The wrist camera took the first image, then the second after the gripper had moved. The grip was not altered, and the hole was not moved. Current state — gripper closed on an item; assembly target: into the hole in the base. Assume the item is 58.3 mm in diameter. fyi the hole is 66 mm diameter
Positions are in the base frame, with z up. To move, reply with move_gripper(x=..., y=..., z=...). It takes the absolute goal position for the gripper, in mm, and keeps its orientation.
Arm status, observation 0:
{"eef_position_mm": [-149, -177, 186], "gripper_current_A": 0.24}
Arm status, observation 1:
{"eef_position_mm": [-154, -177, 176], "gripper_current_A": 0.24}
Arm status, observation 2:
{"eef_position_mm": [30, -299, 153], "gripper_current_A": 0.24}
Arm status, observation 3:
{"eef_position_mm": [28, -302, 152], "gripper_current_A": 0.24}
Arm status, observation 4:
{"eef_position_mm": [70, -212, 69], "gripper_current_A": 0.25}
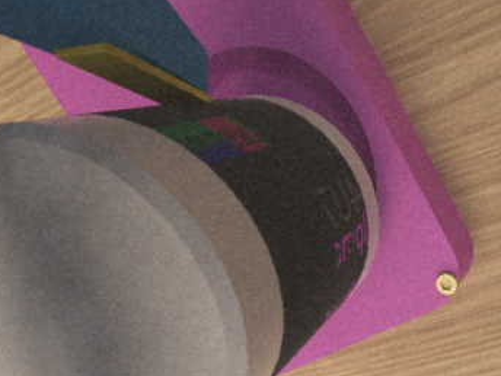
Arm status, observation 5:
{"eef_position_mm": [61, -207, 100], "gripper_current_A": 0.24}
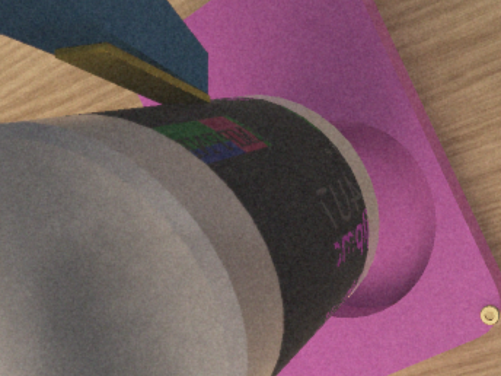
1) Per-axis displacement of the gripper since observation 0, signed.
[210, -30, -86]
